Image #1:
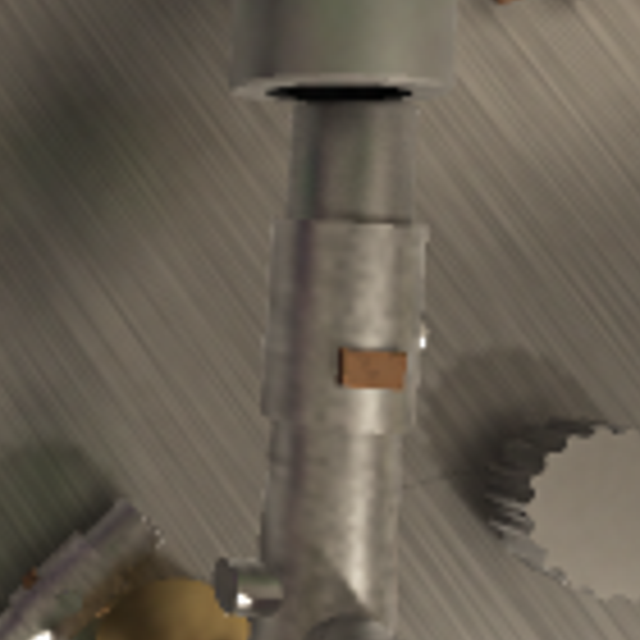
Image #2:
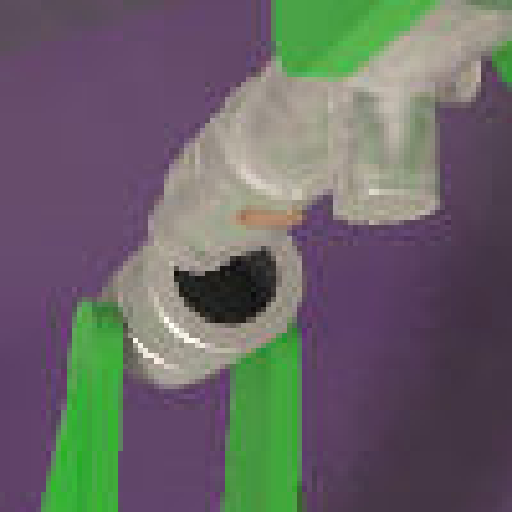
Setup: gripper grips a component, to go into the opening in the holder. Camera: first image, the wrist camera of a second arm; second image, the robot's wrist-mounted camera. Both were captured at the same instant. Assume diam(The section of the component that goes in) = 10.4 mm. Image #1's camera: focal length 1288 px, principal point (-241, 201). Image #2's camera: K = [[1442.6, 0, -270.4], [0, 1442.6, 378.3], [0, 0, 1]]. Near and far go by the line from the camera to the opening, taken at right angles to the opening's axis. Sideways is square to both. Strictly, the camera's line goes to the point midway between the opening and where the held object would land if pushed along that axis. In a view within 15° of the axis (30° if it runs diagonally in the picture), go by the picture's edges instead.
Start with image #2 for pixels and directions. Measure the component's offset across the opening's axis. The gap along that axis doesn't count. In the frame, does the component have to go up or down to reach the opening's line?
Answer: It has to go down in the frame.
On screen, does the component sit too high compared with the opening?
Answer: Yes
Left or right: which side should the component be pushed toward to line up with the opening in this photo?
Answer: right
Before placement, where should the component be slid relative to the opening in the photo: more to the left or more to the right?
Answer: It should be slid more to the right.
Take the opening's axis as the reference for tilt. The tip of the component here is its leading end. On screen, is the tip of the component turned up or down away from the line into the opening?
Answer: down
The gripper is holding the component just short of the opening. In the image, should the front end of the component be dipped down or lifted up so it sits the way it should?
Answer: up
